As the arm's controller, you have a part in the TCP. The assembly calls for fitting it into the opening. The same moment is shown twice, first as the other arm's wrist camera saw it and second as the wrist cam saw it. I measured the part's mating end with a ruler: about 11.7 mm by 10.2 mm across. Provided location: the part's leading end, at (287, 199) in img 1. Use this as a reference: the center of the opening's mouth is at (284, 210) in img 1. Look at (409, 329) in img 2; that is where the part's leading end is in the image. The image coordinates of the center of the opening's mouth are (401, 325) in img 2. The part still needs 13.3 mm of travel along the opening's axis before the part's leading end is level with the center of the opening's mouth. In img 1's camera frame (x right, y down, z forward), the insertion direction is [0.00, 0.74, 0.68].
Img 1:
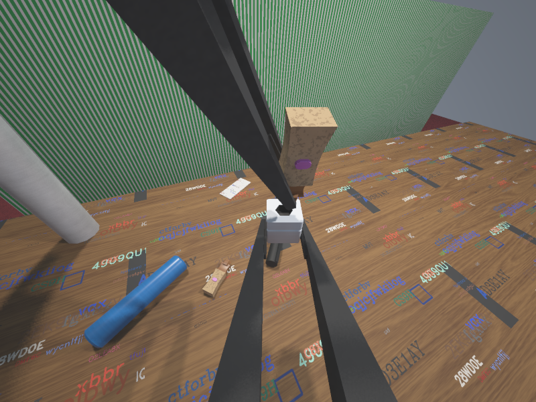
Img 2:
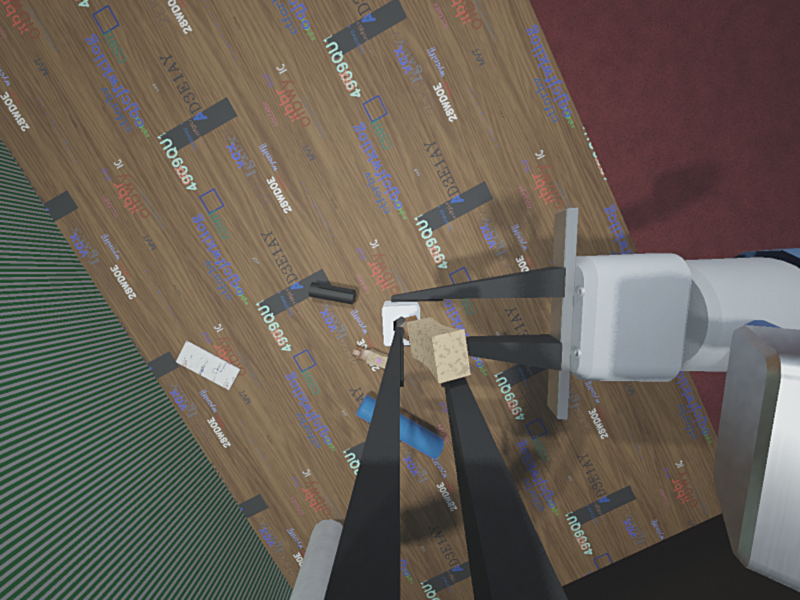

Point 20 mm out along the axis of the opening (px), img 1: (286, 186)
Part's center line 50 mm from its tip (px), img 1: (308, 123)
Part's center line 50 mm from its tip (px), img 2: (448, 354)
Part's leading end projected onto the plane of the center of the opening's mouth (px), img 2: (408, 323)
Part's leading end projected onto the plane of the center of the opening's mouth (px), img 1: (286, 214)

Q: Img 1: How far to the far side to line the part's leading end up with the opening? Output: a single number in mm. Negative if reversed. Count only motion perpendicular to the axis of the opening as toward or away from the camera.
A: 4

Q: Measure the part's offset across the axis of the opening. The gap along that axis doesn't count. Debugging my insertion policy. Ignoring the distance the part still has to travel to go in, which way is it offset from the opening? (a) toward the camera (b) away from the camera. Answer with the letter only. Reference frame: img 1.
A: a

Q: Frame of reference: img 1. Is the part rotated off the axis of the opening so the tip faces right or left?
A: Left

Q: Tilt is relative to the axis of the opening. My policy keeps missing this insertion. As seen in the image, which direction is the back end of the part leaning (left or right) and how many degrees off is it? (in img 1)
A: Right, 5 degrees

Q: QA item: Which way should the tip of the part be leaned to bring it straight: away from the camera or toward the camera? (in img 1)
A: The tip should be leaned 13° toward the camera.

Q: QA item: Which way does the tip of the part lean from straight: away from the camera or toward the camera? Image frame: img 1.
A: The tip leans 13° away from the camera.

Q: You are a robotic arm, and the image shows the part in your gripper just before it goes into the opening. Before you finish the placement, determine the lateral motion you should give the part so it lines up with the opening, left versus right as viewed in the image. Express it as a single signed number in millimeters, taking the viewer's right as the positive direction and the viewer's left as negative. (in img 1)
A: -2 mm

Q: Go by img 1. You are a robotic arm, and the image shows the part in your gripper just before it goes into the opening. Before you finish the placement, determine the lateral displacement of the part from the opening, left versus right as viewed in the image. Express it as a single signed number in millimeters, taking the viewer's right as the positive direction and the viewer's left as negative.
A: +2 mm
